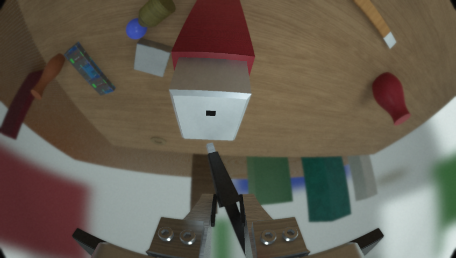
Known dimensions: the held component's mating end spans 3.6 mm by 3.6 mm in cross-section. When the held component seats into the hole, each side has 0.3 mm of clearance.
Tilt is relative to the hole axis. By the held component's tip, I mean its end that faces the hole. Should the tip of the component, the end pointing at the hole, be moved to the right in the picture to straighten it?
Yes
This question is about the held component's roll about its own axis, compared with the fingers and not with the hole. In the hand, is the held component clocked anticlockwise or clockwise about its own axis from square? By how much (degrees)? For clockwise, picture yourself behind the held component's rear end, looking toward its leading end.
Unclear from this view: somewhere between 47° clockwise and 3° anticlockwise. A closer look or another angle would help.
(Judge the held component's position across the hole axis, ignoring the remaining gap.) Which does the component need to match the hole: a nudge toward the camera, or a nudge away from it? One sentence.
It needs a nudge toward the camera.
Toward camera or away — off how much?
29.9 mm away from the camera.
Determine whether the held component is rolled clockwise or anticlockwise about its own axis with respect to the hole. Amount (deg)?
Hard to tell from this view: probably between 24° clockwise and 26° anticlockwise. A closer look or another angle would help.
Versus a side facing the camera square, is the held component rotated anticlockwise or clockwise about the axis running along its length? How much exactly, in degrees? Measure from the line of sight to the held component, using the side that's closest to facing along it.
Unclear from this view: somewhere between 27° clockwise and 23° anticlockwise. A closer look or another angle would help.
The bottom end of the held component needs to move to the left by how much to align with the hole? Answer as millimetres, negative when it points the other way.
0.0
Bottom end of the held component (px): x=209, y=144
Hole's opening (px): x=210, y=113
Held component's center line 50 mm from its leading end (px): x=238, y=227
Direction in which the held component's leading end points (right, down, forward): [-0.33, -0.84, 0.42]
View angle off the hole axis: 56°
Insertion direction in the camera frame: [-0.01, -0.88, 0.48]
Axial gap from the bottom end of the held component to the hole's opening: 1.8 mm
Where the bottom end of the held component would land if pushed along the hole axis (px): x=209, y=141
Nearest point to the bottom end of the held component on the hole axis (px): x=210, y=116
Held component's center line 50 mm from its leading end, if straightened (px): x=207, y=232
